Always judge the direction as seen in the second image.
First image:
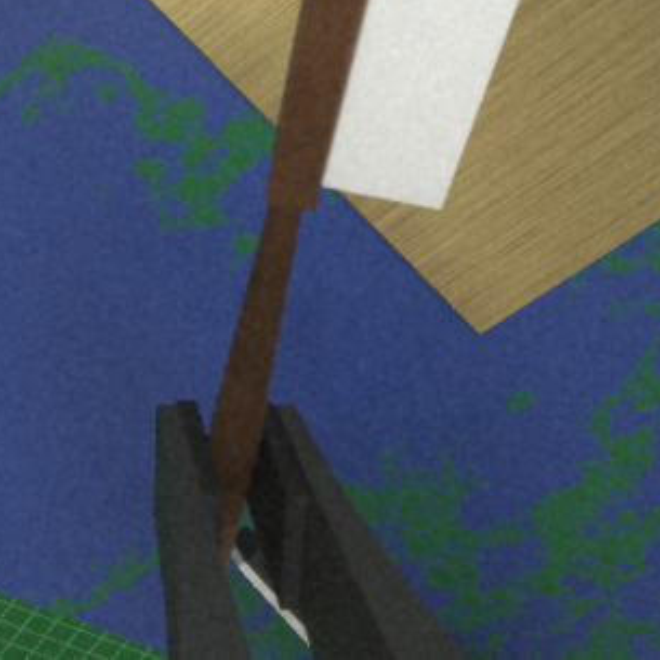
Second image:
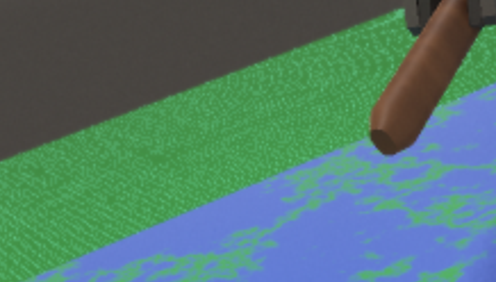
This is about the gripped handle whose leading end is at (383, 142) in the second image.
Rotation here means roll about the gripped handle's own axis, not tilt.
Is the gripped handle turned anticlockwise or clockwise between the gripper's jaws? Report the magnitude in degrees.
16° anticlockwise
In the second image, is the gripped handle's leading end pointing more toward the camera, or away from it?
Toward
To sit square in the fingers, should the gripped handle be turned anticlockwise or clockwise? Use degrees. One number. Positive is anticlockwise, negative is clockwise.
-16
